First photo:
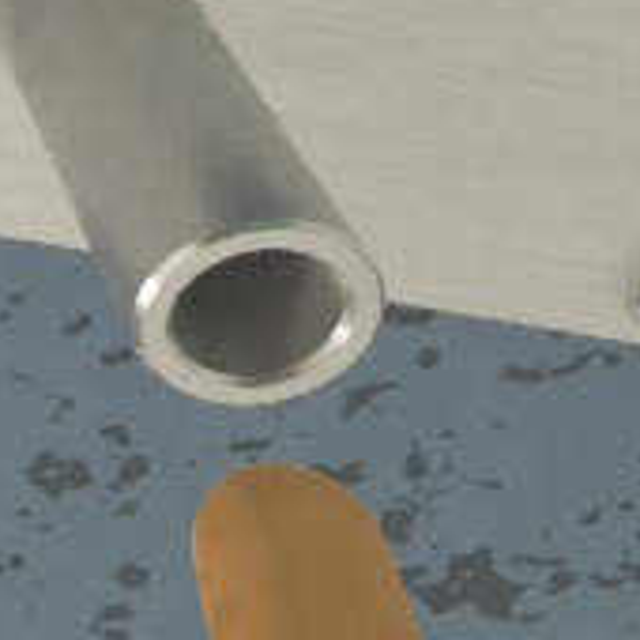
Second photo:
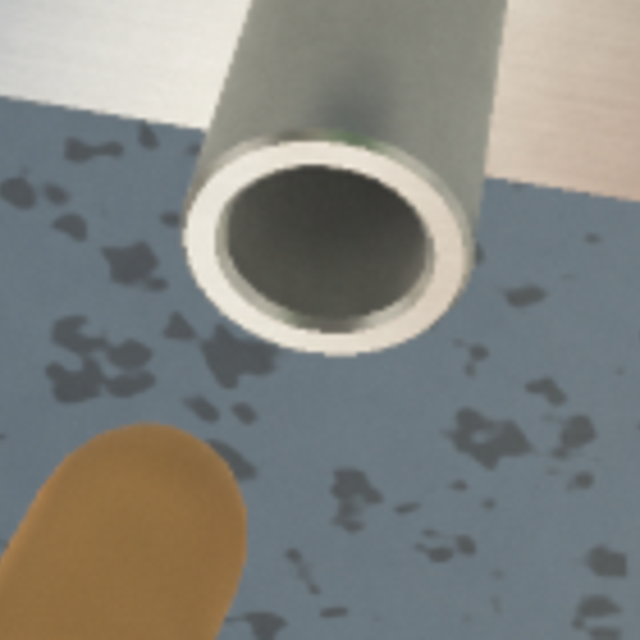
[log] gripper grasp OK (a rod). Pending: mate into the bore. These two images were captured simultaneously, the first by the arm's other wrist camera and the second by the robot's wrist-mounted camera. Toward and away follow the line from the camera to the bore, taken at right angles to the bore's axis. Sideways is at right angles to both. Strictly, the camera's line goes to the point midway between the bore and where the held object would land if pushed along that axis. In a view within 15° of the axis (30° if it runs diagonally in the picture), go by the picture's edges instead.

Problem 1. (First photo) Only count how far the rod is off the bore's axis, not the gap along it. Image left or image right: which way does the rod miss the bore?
Image left
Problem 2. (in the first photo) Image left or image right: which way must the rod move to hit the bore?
Image right
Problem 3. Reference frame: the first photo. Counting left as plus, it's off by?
4 mm
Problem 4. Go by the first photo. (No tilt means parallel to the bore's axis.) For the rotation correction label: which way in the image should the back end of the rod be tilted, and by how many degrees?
Right, 9°
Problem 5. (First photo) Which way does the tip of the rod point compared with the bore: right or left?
Right
